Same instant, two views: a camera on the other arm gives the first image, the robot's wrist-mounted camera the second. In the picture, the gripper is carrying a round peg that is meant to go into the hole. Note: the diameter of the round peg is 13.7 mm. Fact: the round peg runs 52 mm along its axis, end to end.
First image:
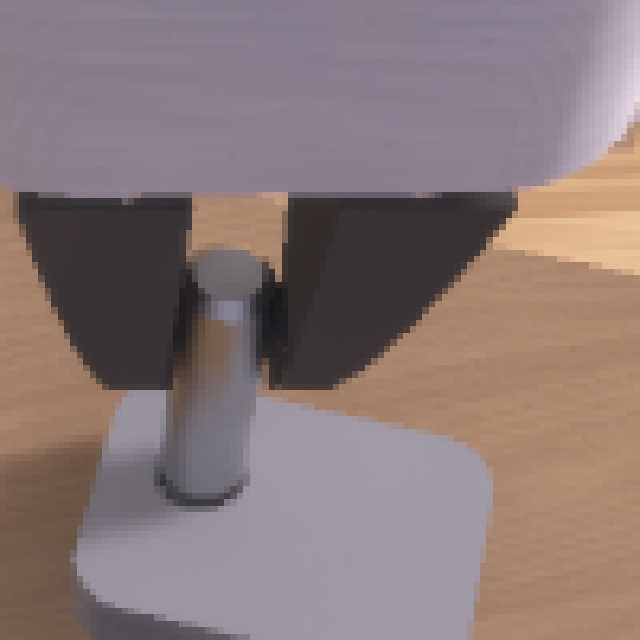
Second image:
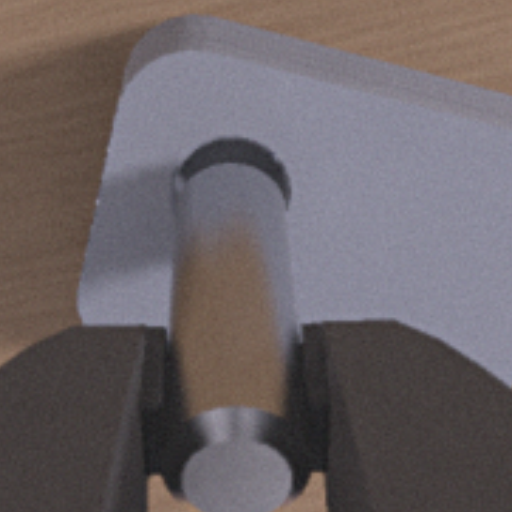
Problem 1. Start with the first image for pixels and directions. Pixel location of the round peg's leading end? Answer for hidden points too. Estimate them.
[201, 466]

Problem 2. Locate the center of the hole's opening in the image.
[200, 470]

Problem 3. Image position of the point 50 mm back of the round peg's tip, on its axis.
[228, 280]

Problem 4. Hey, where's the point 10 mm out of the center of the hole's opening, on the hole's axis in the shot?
[204, 435]

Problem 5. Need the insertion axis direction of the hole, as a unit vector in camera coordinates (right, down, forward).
[-0.01, 0.56, 0.83]

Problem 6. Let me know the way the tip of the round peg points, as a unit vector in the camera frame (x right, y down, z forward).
[-0.01, 0.53, 0.85]

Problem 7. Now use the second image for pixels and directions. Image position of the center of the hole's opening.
[230, 193]

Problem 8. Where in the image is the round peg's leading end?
[230, 206]

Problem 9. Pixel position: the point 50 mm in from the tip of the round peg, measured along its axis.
[236, 470]

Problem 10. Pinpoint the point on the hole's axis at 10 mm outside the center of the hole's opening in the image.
[230, 230]

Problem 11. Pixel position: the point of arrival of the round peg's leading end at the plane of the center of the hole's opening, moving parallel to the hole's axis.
[230, 198]

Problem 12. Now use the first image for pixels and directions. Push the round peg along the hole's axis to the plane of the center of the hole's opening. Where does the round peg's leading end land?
[200, 474]

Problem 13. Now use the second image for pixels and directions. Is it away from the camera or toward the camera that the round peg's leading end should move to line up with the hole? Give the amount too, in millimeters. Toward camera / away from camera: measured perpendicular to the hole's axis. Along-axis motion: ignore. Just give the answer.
toward, 0.7 mm

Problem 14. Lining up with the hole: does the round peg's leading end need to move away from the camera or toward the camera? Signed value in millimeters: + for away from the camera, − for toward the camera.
-0.7

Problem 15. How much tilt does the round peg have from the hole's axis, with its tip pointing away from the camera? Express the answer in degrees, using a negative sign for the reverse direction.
-2

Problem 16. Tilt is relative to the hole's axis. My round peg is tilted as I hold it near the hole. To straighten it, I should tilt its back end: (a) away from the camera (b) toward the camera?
b

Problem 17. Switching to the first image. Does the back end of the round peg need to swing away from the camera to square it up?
Yes

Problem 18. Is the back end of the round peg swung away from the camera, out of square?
No

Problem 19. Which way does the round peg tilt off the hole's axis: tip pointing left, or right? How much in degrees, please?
0°
